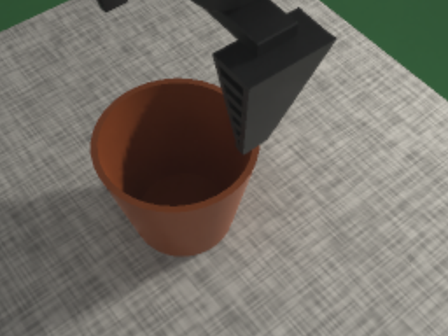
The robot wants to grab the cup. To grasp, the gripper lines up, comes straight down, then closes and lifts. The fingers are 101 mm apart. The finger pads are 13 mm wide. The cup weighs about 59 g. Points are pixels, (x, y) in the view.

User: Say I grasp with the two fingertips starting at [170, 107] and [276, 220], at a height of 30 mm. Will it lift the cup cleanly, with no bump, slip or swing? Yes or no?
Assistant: Yes
